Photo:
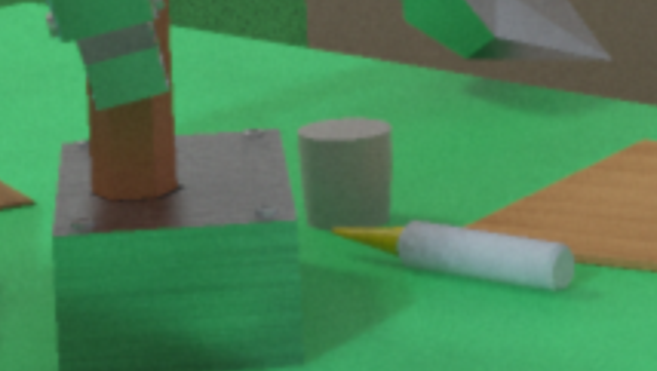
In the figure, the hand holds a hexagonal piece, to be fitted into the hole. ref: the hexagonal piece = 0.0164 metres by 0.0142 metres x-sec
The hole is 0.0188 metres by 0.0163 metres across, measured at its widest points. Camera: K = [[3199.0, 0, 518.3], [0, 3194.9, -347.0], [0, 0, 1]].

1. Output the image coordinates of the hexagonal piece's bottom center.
(134, 189)

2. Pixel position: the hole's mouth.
(137, 190)

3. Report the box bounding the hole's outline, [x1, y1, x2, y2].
[90, 178, 183, 201]

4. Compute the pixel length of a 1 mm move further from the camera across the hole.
1.3

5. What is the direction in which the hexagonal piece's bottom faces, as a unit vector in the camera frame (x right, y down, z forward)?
[0.04, 1.00, 0.08]

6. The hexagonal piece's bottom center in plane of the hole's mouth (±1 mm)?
yes

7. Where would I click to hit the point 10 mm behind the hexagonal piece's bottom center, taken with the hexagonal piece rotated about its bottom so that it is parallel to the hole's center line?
(132, 138)

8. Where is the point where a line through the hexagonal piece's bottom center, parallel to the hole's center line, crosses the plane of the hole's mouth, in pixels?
(134, 190)

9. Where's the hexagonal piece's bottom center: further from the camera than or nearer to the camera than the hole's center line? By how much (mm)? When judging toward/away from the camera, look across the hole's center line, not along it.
Unclear from this view: probably between 4 mm nearer and 7 mm further. A closer look or another angle would help.

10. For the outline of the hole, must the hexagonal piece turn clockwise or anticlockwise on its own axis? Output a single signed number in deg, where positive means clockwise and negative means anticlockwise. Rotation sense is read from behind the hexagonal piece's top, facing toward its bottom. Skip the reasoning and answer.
0.0

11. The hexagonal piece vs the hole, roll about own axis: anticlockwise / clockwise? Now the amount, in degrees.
0.0°
